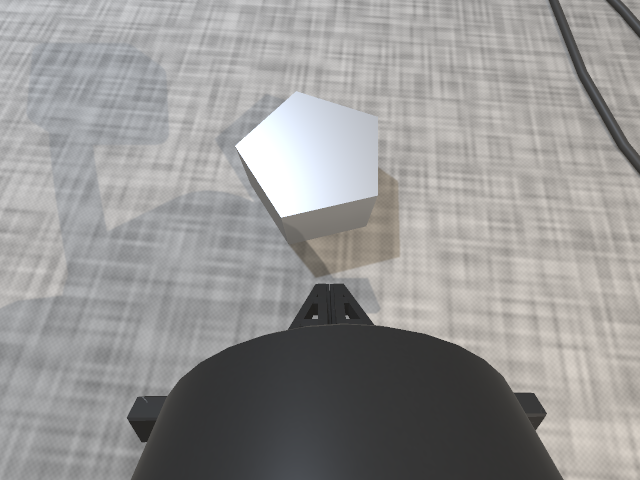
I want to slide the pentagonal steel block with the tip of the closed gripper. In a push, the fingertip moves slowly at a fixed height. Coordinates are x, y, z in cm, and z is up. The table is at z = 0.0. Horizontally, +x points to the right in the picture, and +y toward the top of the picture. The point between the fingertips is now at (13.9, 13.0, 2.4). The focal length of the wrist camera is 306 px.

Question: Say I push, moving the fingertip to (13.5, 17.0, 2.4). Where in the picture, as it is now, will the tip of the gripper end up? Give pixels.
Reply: (319, 195)

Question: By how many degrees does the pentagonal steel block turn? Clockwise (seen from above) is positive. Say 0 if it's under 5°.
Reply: 0

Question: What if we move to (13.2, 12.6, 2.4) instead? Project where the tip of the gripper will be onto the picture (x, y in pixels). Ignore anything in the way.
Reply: (310, 296)
